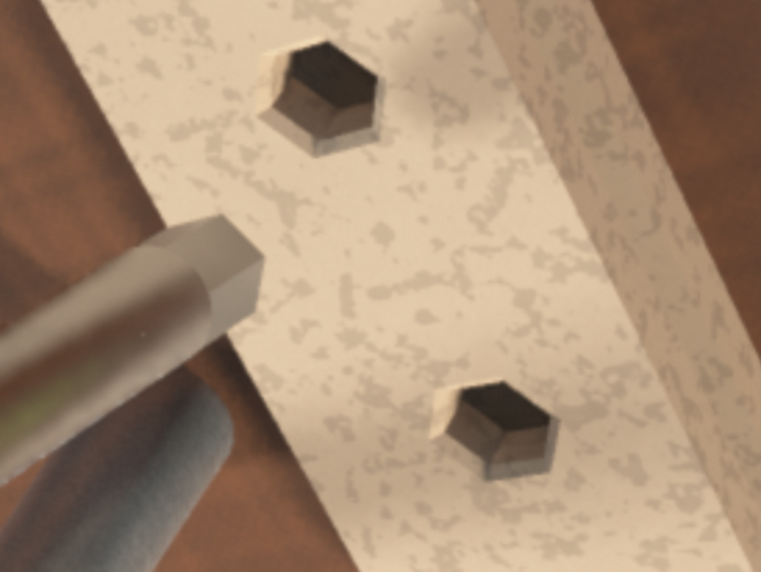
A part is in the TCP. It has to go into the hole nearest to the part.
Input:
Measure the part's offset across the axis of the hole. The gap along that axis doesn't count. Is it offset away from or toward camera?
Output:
Away
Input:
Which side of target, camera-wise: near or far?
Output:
Far.
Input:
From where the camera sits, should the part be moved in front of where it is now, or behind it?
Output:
in front
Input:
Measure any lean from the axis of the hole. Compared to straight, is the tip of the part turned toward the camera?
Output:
No
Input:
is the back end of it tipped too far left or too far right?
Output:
left
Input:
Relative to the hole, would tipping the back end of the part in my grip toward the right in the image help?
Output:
Yes
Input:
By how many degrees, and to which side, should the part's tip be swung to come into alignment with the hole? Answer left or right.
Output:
13 degrees, left
